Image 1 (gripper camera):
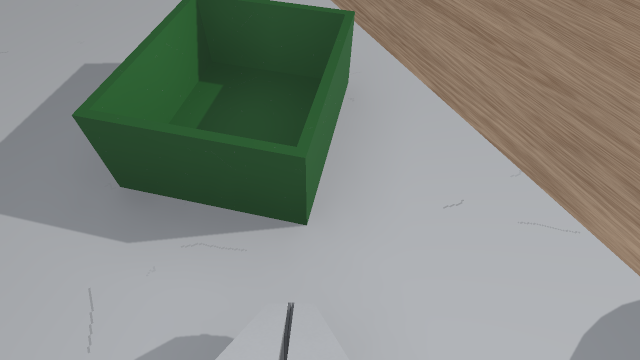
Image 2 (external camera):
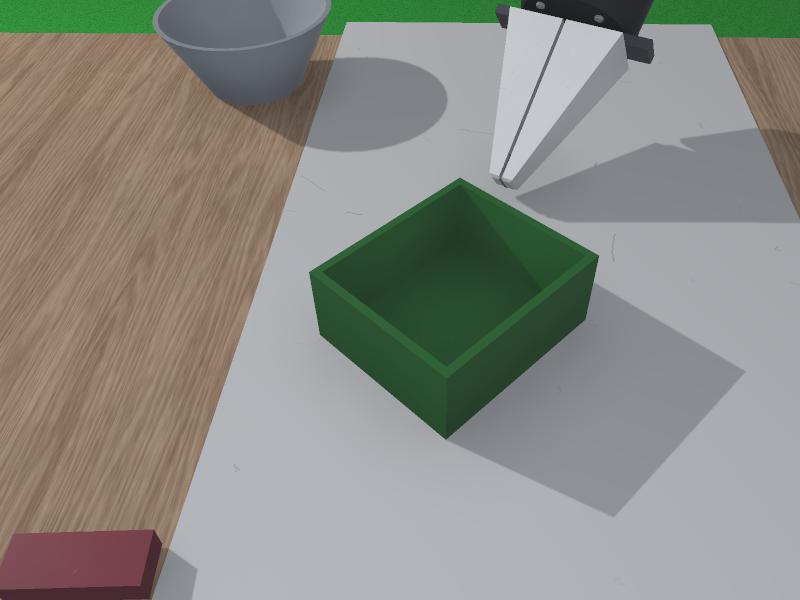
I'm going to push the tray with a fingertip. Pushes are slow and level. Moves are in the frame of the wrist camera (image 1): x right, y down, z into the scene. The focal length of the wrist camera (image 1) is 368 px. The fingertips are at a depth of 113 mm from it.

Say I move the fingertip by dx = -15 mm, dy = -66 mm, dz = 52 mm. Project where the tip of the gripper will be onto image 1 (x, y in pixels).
[267, 130]

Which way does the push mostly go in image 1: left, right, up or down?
up

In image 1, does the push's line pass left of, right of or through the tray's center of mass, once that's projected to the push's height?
Right of it

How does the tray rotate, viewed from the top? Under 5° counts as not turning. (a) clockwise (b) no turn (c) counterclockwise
c
